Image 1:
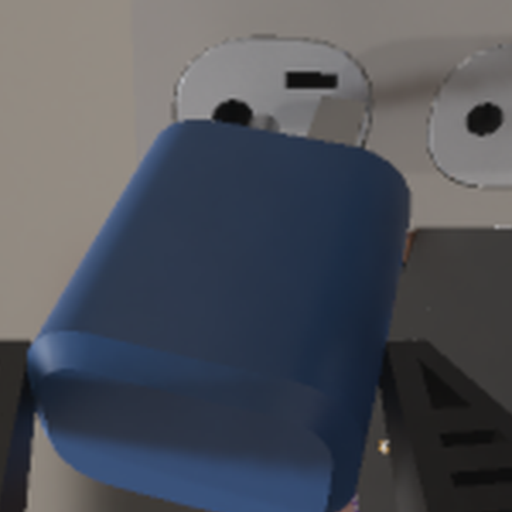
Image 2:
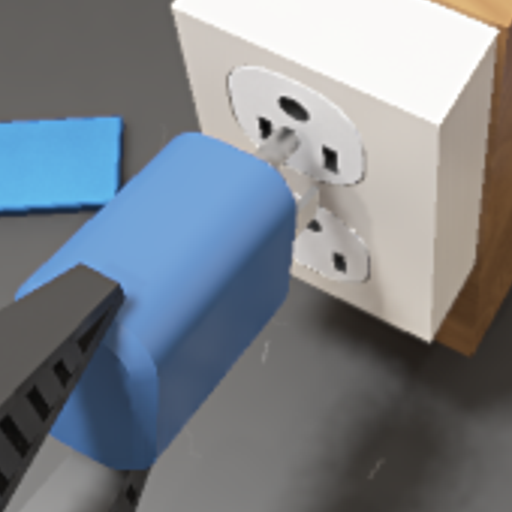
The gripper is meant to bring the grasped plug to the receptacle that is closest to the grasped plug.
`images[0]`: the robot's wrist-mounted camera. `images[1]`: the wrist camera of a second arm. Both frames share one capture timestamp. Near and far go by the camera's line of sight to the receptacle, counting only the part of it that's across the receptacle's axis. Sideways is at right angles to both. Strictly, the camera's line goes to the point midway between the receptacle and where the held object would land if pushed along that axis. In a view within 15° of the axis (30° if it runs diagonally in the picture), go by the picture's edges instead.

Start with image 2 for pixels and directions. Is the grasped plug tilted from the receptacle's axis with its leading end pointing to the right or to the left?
right

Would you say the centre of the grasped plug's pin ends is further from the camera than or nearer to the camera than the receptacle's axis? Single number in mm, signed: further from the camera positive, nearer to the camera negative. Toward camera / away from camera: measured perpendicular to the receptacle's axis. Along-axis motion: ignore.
4.0

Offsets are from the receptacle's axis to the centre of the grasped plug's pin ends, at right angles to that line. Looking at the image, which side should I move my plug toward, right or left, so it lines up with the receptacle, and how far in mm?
Left, 1.7 mm

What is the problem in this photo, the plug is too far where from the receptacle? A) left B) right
B

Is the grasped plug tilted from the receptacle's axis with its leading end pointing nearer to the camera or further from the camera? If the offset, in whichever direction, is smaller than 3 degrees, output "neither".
further

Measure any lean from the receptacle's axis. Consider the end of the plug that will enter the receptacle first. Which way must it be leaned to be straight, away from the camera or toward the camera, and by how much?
Toward the camera, 16°

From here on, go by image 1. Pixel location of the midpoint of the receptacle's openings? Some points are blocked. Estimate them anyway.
[273, 117]

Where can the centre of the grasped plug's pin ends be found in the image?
[305, 133]

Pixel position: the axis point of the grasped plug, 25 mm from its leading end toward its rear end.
[261, 245]

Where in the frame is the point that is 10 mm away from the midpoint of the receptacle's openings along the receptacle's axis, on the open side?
[277, 157]

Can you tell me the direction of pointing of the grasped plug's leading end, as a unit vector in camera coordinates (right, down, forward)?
[0.18, -0.51, 0.84]

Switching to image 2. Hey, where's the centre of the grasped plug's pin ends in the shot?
[286, 161]

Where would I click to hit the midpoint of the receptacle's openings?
[296, 128]

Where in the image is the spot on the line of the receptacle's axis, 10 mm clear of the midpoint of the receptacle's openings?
[265, 173]

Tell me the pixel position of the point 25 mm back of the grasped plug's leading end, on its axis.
[203, 252]

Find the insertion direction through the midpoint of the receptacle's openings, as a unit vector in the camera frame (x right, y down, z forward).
[0.47, -0.75, 0.46]

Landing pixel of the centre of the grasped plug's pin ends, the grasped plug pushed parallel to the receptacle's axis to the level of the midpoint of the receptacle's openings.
[298, 143]

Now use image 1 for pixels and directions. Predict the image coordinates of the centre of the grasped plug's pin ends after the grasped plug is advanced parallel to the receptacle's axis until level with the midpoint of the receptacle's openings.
[303, 116]

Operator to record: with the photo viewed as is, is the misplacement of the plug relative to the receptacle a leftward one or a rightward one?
Rightward

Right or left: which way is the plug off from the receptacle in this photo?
It's off to the right.
